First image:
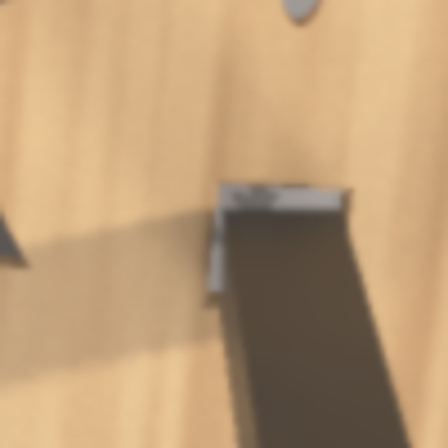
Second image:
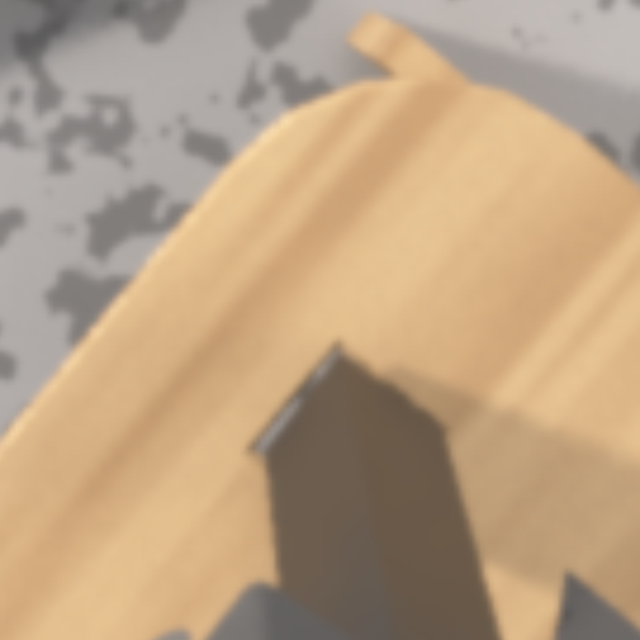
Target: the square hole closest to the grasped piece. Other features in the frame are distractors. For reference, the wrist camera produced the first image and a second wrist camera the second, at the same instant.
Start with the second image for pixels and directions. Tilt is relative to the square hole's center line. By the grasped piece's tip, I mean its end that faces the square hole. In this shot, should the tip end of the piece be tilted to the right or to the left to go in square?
It should be tilted to the left.

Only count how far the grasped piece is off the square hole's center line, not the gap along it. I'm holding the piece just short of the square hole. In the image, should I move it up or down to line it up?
down

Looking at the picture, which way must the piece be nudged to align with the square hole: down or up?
Down

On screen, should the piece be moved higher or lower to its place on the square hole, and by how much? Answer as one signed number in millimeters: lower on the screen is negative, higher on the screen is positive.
-0.7 mm

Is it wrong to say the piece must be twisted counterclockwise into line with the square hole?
Yes

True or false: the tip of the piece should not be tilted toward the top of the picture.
True
